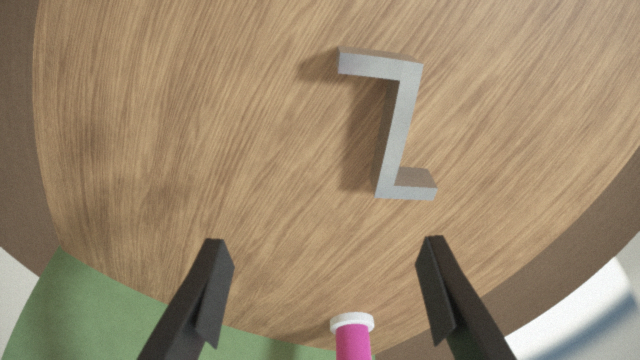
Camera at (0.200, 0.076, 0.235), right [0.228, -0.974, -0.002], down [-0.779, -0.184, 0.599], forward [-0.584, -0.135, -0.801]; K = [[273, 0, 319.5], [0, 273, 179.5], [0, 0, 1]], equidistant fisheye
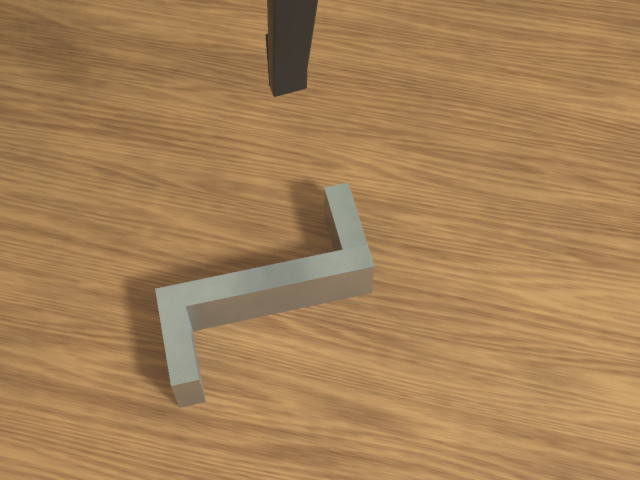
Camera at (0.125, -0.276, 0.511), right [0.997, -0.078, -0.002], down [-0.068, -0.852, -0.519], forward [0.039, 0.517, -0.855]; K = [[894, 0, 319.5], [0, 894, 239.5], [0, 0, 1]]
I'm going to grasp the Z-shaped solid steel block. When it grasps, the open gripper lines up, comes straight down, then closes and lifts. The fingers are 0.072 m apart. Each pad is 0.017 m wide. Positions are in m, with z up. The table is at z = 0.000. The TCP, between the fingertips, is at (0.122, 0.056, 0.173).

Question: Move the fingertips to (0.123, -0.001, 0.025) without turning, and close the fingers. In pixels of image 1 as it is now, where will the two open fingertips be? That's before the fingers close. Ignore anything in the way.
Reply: (345, 119) and (426, 120)

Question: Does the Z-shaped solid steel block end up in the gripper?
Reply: Yes

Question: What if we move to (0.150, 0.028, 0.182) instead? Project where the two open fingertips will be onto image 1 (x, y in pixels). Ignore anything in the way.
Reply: (316, 236) and (522, 223)

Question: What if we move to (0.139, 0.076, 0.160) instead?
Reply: (188, 187) and (382, 184)

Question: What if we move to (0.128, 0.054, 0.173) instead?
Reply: (235, 245) and (431, 241)

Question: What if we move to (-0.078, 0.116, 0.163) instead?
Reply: (182, 345) and (249, 356)
